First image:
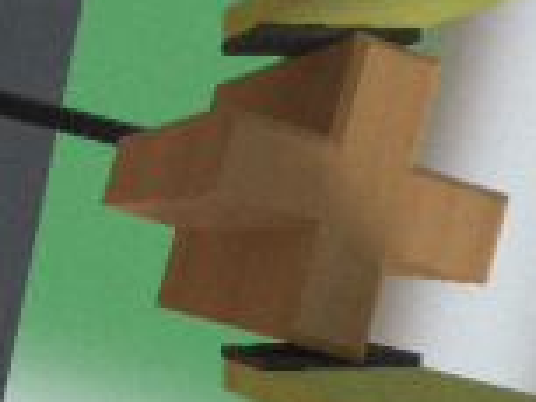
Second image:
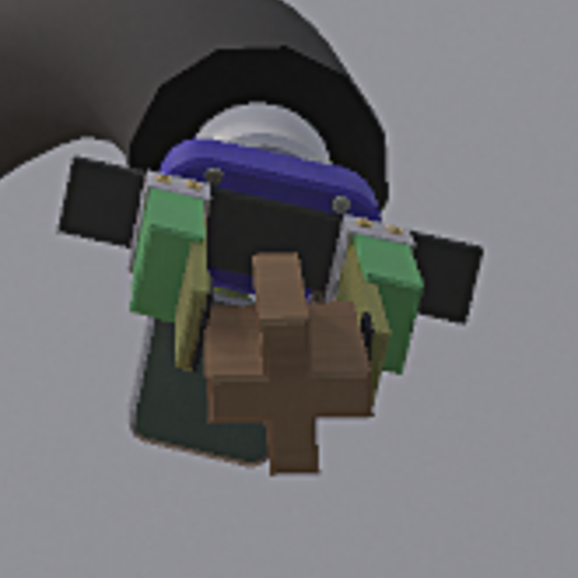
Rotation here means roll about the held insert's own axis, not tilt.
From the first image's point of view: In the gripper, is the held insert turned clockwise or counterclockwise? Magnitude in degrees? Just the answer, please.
clockwise, 16.0 degrees
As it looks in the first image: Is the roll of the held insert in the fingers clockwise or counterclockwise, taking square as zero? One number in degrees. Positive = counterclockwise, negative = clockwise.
-16.0
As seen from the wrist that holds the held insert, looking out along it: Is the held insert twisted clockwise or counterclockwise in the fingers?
clockwise
